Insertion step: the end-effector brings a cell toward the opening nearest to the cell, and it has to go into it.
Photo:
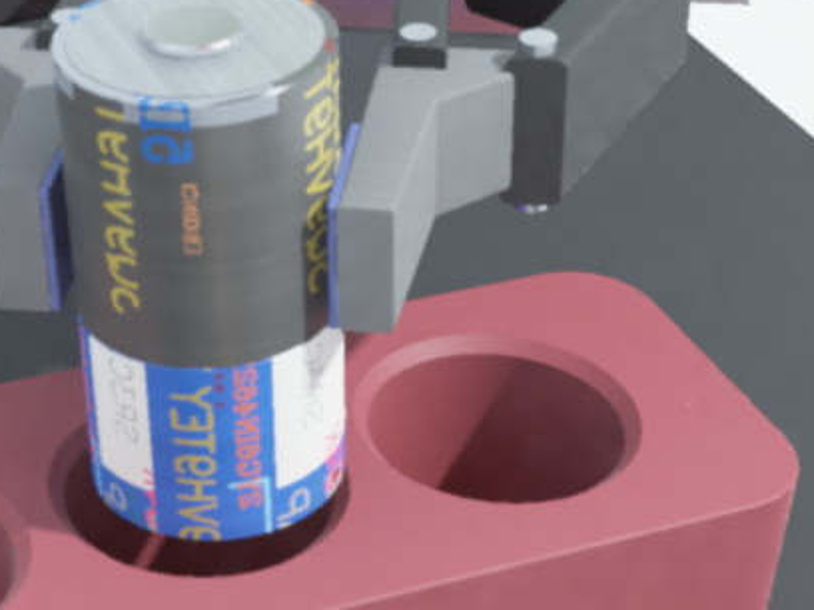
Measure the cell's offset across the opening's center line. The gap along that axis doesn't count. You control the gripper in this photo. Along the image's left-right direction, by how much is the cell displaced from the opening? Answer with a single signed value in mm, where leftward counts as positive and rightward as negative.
-2.5 mm
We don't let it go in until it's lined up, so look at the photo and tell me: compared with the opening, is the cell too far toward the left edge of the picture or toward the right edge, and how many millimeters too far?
Toward the right edge, 2.5 mm
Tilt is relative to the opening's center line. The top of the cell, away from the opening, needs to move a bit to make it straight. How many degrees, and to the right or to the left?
4° to the right
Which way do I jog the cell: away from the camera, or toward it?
toward
